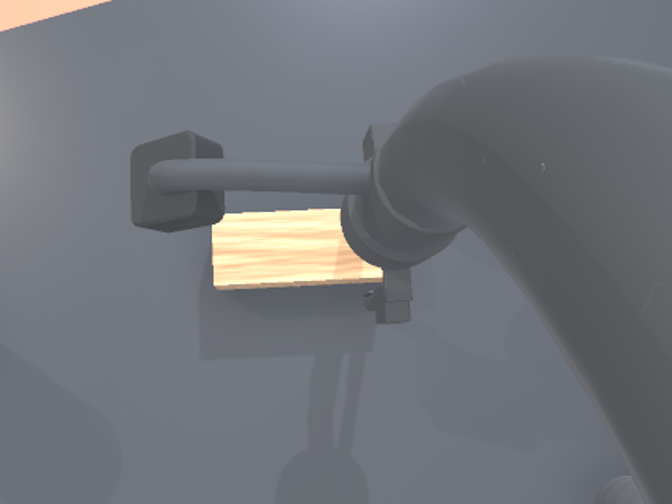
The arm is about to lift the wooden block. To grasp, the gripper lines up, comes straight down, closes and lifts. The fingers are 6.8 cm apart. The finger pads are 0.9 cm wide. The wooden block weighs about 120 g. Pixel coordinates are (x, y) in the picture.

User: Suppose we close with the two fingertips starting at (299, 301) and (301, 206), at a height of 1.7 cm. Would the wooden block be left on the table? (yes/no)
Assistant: no
